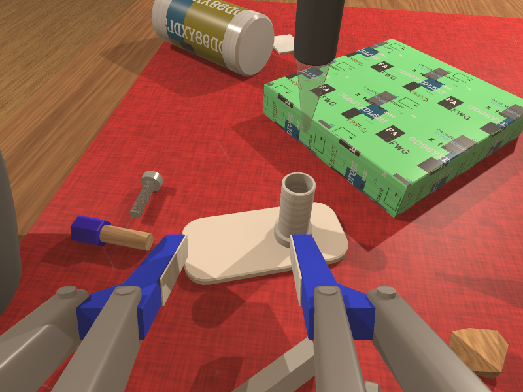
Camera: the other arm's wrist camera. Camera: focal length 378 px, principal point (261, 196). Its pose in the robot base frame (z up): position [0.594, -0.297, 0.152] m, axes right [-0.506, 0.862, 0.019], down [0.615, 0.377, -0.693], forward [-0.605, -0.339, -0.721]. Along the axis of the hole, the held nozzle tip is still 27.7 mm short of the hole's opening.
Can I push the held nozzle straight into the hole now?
Yes. It's lined up and straight, so slide it straight in.
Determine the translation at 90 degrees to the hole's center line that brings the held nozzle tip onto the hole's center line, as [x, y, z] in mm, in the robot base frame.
[-0.1, 0.0, 0.0]
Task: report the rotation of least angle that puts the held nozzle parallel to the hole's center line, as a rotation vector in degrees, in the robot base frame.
[0, 0, 0]
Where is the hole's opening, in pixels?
(298, 183)
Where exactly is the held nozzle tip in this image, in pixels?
(305, 130)
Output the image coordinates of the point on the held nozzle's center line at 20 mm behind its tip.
(311, 82)
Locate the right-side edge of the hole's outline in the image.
(313, 184)
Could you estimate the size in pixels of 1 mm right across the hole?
2.3
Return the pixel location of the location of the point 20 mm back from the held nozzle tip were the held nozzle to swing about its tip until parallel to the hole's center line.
(311, 82)
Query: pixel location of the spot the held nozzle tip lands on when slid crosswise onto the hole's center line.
(305, 130)
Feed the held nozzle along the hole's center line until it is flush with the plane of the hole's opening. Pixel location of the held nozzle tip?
(298, 183)
